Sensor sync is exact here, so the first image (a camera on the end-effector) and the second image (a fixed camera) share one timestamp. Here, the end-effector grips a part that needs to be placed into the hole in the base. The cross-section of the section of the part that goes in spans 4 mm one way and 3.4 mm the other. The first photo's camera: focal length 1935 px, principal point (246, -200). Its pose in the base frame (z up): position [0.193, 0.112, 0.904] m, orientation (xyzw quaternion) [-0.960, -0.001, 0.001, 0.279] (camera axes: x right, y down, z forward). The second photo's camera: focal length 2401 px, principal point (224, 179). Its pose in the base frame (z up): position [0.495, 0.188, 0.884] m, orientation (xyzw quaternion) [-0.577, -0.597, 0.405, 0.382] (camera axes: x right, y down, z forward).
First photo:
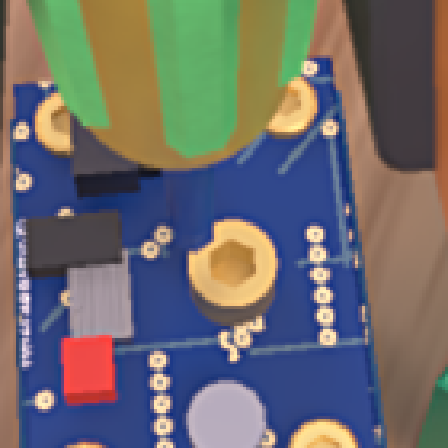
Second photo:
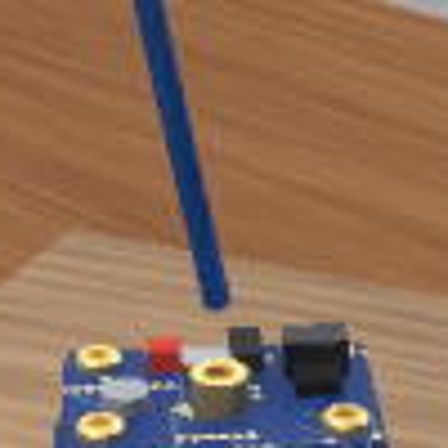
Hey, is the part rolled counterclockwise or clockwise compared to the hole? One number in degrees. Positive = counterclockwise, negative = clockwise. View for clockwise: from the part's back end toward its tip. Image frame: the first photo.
0
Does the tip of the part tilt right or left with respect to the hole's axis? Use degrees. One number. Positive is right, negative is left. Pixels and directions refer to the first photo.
0
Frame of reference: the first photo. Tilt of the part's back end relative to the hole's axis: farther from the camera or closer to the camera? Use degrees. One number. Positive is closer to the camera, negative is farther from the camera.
+11
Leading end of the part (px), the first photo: (193, 231)
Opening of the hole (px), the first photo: (232, 263)
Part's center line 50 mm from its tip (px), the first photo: (182, 108)
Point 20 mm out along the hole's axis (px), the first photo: (230, 183)
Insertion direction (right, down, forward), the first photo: [0.00, 0.54, 0.84]
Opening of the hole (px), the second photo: (219, 372)
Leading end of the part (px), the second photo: (218, 306)
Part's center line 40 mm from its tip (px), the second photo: (158, 45)
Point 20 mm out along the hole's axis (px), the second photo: (217, 243)
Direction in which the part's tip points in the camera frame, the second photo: [0.20, 0.90, 0.38]
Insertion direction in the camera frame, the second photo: [0.01, 0.92, 0.38]
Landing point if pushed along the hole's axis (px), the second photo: (218, 361)
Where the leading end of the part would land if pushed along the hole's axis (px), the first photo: (196, 265)
